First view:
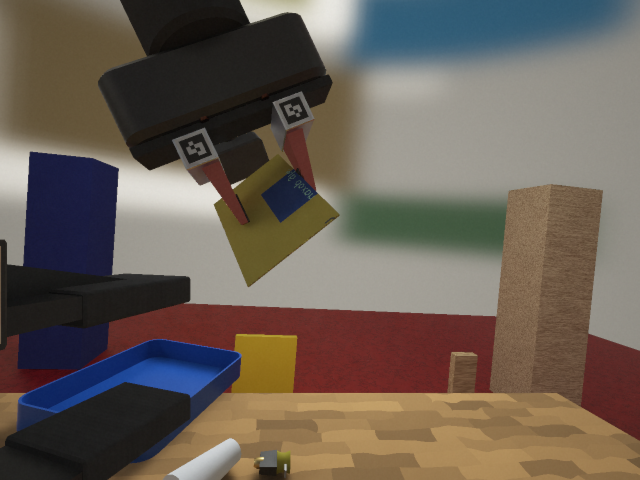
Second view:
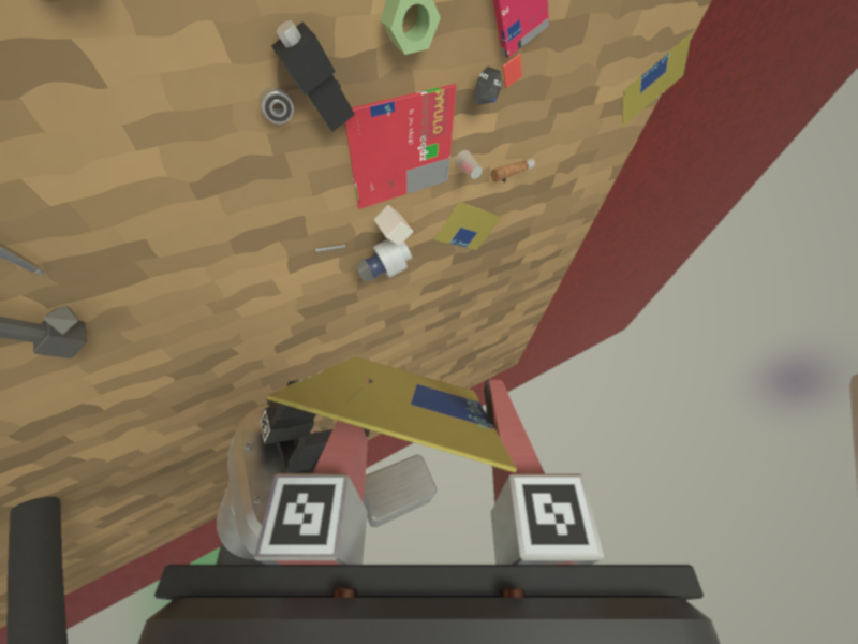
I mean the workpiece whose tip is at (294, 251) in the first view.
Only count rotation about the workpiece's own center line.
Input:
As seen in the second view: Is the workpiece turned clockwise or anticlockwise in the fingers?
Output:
clockwise
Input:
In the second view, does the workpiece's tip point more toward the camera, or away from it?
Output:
away
